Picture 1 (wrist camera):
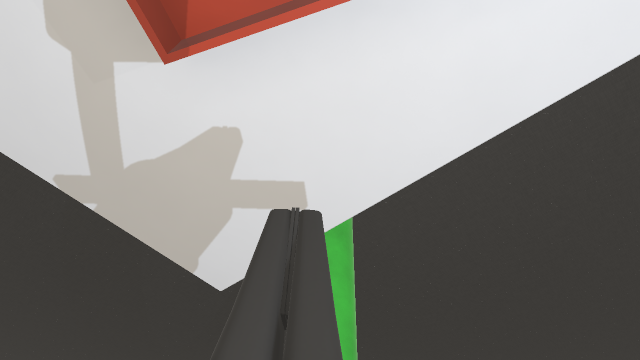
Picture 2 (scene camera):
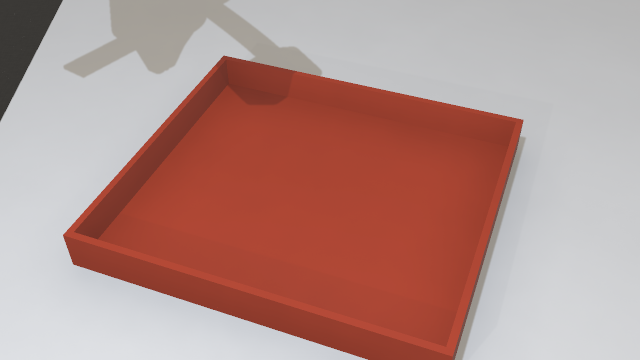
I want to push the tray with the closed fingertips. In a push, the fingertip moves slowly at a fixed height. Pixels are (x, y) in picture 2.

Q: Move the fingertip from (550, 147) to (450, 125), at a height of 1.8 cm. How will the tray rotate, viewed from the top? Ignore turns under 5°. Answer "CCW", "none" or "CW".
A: CCW
